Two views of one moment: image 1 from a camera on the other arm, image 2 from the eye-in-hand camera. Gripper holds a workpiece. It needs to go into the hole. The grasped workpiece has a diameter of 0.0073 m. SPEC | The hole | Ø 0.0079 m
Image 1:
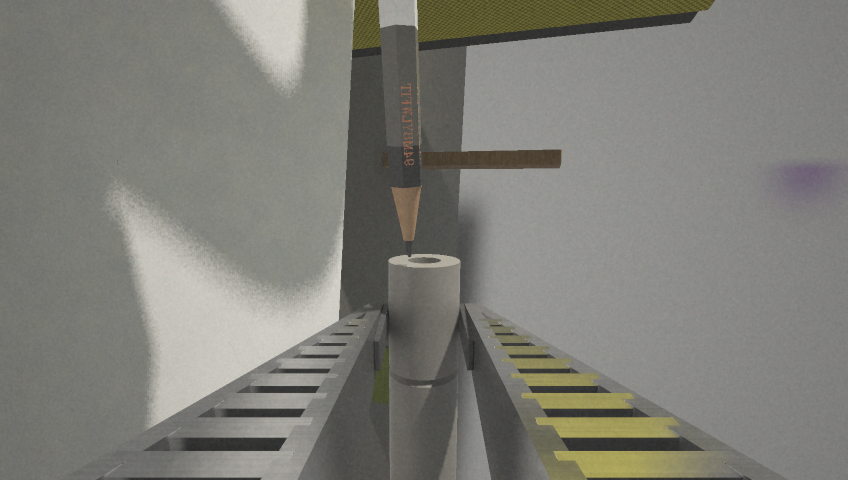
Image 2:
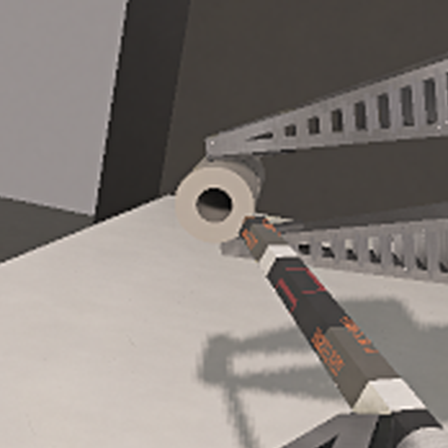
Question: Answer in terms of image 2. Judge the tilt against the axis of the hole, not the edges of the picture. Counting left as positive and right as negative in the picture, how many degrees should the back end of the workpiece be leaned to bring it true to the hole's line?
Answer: 10.7°
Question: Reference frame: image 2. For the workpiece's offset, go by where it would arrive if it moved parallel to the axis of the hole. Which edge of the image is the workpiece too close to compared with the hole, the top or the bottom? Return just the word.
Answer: bottom
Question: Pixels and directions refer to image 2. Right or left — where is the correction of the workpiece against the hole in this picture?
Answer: Left
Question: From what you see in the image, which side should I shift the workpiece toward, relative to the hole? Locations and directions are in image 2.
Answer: The left
